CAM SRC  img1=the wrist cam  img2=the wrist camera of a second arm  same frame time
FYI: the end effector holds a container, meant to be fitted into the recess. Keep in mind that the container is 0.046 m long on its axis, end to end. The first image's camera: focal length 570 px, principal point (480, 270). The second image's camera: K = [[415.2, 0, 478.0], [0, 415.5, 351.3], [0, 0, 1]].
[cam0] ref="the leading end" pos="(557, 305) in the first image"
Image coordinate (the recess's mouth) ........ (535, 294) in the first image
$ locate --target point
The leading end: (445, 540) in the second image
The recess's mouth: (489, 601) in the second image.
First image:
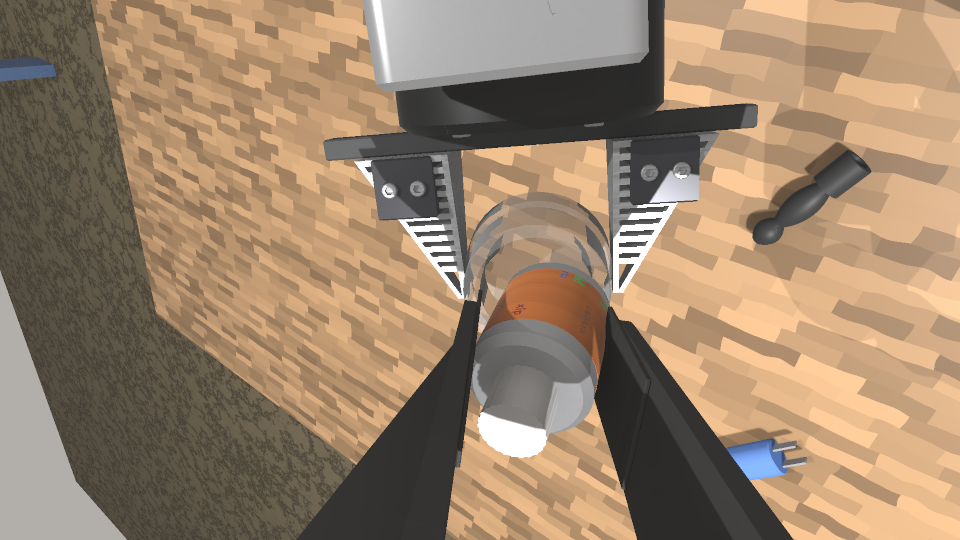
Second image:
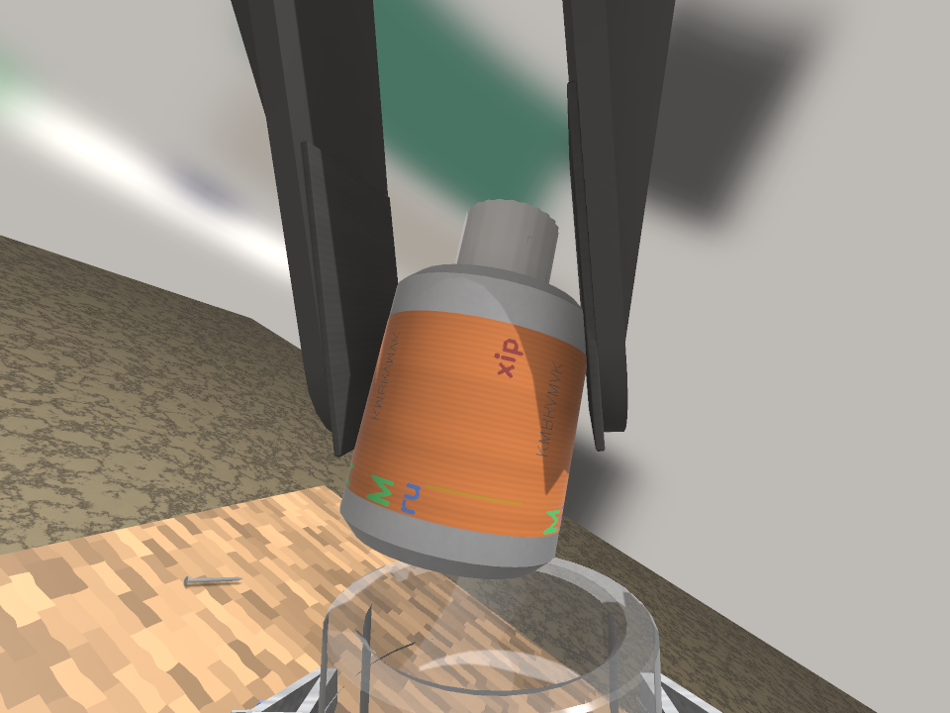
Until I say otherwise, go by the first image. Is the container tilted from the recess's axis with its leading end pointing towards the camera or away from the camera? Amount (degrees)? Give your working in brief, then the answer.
Leading end at (557, 305)
30 mm back along its center line: (530, 379)
If it were straight, that would be at (556, 374)
The difference has a component of 8.8 px away from the camera
At about 3.74 px/mm, that's 8.8 / 3.74 = 2.4 mm
Its rear end leans asin(2.4 / 30) = 5° that way, so its leading end points towards the camera
Final answer: towards, 5°
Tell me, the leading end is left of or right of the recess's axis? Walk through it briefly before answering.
Leading end at (557, 305), recess at (535, 294)
Gap along the axis ≈ 7.6 mm
Pushed straight in, it lands at (557, 292)
Its miss has a component of 21.3 px right
Scale that way ≈ 3.65 px/mm
Offset = 21.3 / 3.65 = 5.8 mm
Final answer: right
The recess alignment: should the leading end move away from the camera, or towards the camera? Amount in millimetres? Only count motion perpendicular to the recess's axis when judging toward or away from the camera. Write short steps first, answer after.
The first image: leading end at (557, 305), recess at (535, 294)
The second image: leading end at (445, 540), recess at (489, 601)
Let g be the gap along the axis, d the offset away from the first image's camera, and s the offset to the right in the first image
s ≈ 5.8 mm
In the first image it looks 2.6 mm out along the axis: 0.48 g + 0.88 d - 0.03 s = 2.6
In the second image it looks 6.8 mm out along the axis: 0.91 g + 0.4 d + 0.03 s = 6.8
Solving: g = 7.8 mm, d = -1.1 mm
Final answer: away, 1.1 mm
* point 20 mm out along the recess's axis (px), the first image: (532, 333)
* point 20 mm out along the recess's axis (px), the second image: (490, 445)
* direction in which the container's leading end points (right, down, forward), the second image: [-0.21, 0.96, -0.18]
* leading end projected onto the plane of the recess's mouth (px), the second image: (443, 602)
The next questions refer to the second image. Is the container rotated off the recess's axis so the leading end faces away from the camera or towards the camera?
towards
